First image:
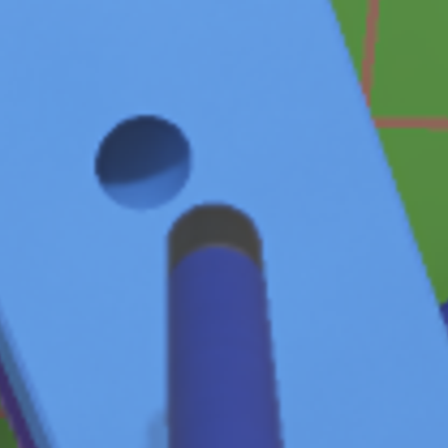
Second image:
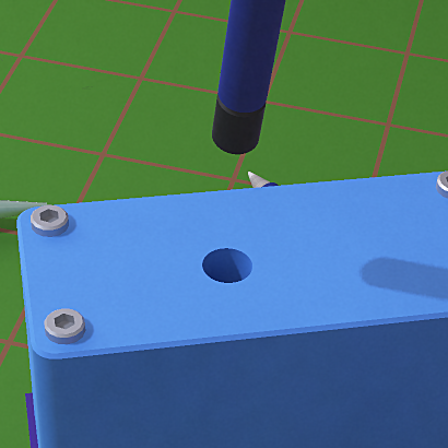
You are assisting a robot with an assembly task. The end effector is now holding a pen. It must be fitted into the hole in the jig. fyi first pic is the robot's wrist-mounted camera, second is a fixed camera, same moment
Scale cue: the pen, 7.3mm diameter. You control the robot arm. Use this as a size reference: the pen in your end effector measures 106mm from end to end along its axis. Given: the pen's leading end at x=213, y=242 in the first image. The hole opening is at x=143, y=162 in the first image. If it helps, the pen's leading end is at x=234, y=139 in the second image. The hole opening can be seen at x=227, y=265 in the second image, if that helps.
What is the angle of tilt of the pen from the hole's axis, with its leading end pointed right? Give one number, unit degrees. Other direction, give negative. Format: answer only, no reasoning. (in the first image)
11
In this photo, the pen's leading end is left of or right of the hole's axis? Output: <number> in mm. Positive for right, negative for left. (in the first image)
0
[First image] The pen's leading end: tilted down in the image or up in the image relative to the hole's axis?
up
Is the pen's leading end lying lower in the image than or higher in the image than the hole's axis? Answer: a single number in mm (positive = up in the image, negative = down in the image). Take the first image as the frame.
0
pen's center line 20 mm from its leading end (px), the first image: x=219, y=345
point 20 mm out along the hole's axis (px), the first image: x=194, y=221
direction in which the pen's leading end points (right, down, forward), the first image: [0.09, -0.36, 0.93]
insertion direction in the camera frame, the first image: [-0.11, -0.27, 0.96]
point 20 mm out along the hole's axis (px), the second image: x=232, y=172
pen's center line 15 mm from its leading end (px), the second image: x=246, y=73
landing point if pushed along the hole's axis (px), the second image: x=227, y=265
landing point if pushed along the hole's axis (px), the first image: x=143, y=163
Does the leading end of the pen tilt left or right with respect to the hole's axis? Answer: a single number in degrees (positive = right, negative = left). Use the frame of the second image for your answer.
-4
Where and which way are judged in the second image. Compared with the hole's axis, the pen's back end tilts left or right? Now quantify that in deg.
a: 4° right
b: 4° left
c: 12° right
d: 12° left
a
